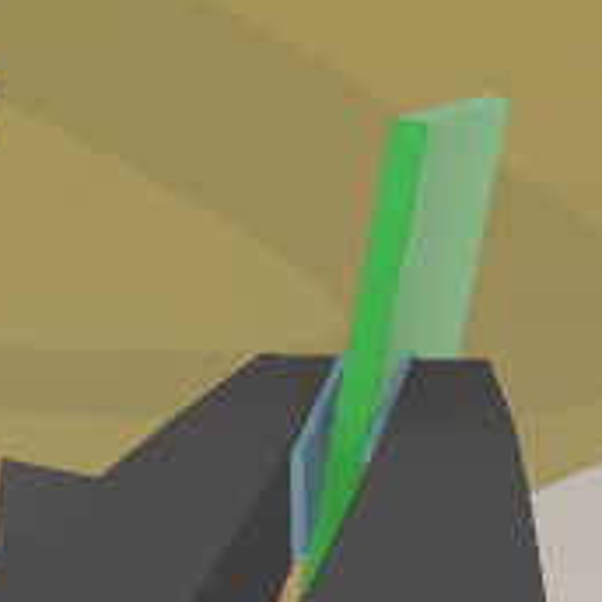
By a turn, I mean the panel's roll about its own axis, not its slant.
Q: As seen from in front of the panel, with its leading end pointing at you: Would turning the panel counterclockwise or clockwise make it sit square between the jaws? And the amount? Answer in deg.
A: clockwise, 10°
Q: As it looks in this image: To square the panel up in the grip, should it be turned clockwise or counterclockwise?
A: counterclockwise
